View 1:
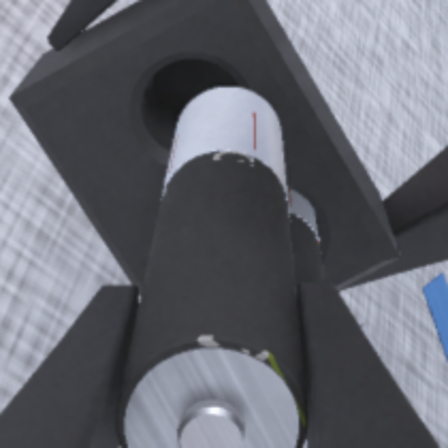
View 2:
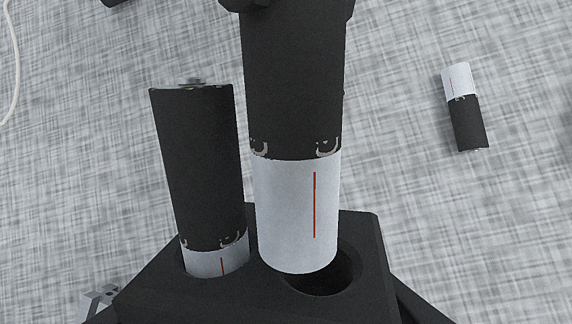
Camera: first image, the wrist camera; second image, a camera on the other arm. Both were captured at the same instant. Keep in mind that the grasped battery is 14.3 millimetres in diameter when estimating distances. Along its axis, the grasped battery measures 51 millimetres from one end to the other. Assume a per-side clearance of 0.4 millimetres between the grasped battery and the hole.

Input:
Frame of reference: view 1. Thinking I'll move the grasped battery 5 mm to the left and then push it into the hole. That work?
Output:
Yes. It's already straight, so go ahead.
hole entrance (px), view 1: (192, 112)
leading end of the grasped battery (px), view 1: (228, 135)
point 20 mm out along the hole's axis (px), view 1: (180, 179)
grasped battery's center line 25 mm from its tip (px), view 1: (222, 238)
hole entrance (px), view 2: (317, 259)
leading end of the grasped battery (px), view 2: (297, 245)
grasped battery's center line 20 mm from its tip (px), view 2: (295, 141)
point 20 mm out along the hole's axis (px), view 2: (318, 169)
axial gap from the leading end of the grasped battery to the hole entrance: 6 mm
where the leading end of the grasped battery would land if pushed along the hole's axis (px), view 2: (298, 273)
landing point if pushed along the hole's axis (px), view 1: (229, 116)
